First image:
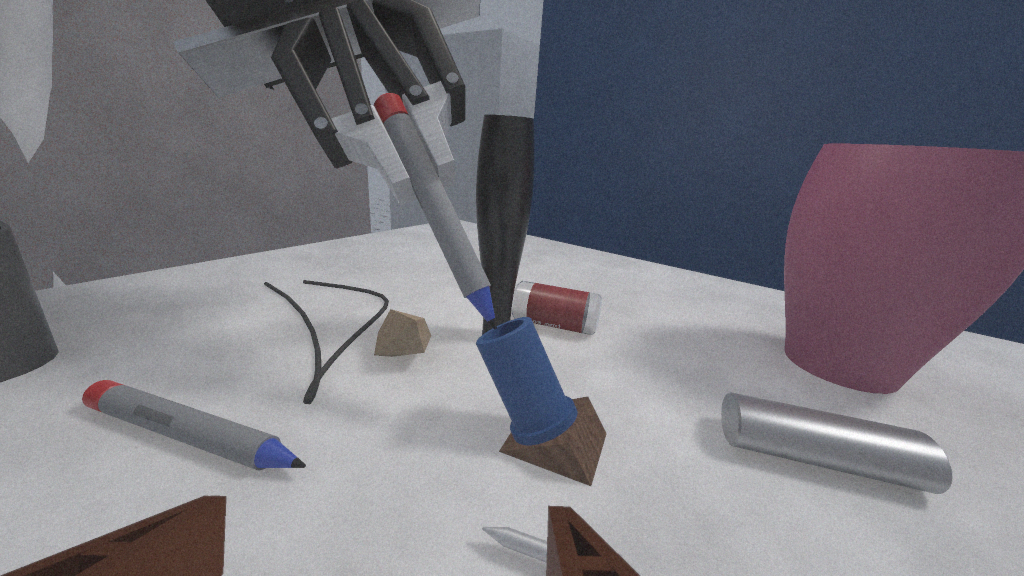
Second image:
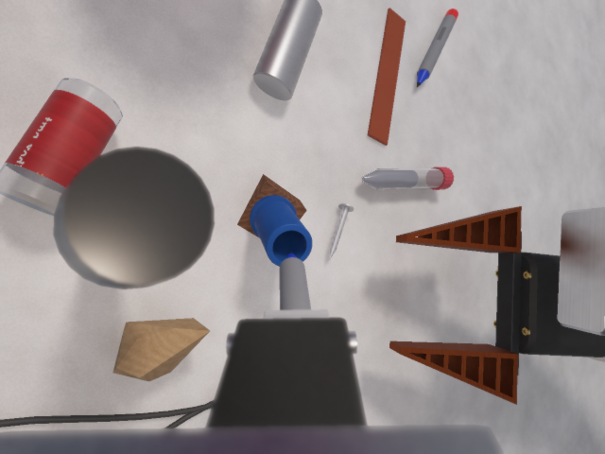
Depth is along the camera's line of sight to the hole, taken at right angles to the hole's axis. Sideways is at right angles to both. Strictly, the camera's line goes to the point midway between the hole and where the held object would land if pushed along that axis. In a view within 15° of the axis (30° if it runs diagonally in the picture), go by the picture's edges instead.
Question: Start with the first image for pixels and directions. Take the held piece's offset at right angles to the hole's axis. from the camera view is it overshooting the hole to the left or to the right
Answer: to the left
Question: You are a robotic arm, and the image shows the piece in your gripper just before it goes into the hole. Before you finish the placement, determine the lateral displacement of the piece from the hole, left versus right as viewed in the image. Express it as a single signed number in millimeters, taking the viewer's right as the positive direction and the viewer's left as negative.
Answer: -2 mm
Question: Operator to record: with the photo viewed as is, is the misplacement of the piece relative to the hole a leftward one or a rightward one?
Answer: Leftward
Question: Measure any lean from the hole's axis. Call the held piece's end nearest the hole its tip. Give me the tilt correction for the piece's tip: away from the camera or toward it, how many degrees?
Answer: Away from the camera, 12°
